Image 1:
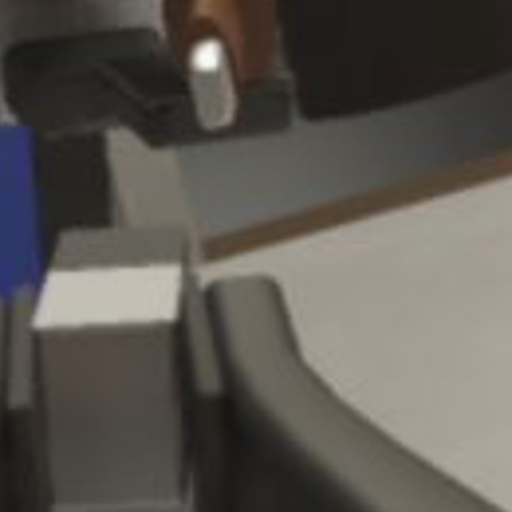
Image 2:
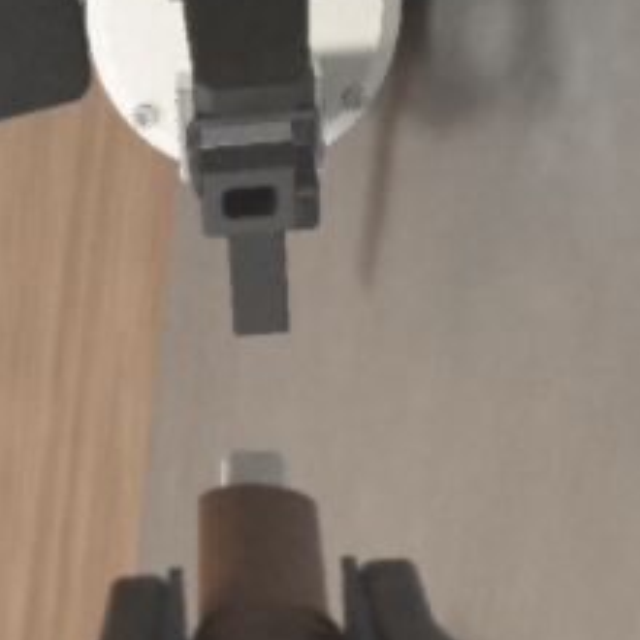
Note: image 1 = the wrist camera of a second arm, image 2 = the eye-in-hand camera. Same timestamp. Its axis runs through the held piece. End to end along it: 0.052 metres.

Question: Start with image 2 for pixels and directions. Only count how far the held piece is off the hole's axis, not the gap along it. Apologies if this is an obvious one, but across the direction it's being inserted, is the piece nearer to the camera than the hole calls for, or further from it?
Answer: further
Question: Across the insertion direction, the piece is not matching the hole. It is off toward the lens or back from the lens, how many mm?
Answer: Back from the lens, 4 mm.
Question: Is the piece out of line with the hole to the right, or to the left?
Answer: left
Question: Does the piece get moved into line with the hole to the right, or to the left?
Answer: right
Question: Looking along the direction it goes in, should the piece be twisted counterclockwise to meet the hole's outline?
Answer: Yes.
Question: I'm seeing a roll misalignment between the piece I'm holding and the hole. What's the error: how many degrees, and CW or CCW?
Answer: 9° CW
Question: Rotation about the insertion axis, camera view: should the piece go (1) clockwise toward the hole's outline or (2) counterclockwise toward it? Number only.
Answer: 2
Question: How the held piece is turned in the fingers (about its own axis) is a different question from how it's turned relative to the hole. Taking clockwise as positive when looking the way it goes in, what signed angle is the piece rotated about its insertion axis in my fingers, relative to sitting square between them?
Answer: 9°
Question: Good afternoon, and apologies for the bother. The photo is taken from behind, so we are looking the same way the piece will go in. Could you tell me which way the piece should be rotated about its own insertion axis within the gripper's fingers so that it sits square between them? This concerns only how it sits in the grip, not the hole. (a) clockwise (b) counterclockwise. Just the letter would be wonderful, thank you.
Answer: b
